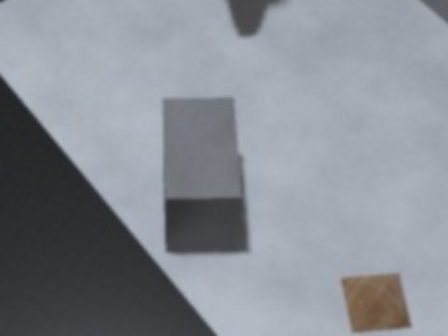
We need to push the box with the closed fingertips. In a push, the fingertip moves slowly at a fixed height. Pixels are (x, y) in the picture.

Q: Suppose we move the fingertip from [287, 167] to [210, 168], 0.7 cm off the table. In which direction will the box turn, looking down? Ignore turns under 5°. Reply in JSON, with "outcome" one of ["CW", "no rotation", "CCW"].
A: {"outcome": "CCW"}
